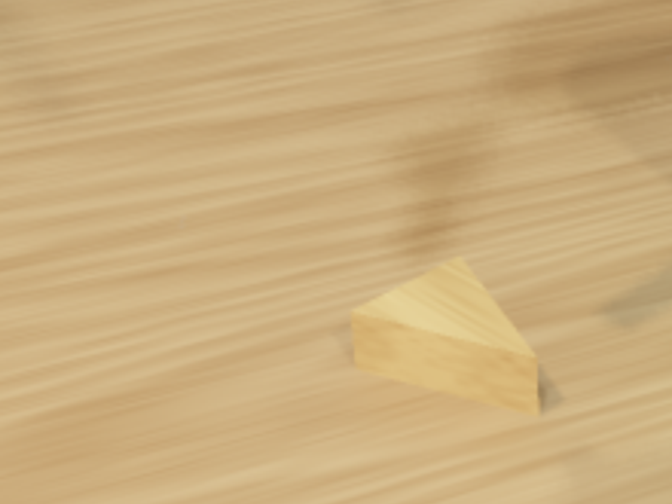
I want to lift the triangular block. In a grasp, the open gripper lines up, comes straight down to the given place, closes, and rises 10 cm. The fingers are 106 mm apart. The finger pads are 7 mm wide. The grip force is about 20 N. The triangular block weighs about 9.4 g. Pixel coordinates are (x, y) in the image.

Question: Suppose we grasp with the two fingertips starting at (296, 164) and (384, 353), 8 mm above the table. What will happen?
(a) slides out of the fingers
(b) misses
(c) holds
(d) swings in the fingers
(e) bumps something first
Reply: e
